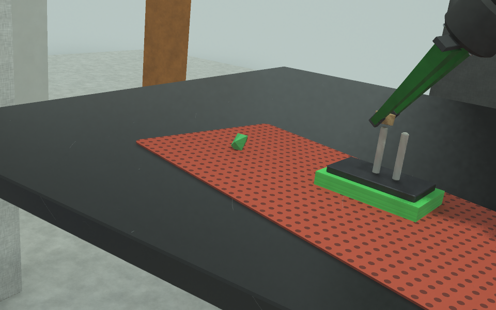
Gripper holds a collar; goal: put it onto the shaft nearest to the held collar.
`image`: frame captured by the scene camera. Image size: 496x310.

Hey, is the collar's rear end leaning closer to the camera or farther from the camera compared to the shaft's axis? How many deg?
Farther, 8 degrees
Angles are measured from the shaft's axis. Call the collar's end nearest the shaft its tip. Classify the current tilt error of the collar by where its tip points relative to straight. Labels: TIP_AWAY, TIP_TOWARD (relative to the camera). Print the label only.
TIP_TOWARD
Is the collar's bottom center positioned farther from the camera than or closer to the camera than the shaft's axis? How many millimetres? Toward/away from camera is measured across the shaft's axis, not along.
Hard to tell from this view: probably between 17.0 mm closer and 4.0 mm farther. A closer look or another angle would help.
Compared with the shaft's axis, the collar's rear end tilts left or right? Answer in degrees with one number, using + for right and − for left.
+4
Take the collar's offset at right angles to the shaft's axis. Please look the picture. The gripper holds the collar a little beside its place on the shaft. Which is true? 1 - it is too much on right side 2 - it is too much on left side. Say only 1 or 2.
2
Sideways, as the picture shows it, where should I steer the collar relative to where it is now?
Further right
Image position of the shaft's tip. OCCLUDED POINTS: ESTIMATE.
(384, 127)
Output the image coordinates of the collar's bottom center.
(383, 123)
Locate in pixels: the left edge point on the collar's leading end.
(373, 120)
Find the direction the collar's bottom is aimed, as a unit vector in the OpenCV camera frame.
[-0.21, 0.96, 0.20]
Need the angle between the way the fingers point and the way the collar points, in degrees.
38 degrees
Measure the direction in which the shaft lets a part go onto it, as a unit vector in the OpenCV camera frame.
[-0.11, 0.94, 0.31]
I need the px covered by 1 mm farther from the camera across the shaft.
0.2
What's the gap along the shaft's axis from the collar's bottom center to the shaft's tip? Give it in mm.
4.2 mm
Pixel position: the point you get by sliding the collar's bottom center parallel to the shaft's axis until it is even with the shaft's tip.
(382, 126)
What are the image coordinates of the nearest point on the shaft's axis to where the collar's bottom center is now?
(385, 123)
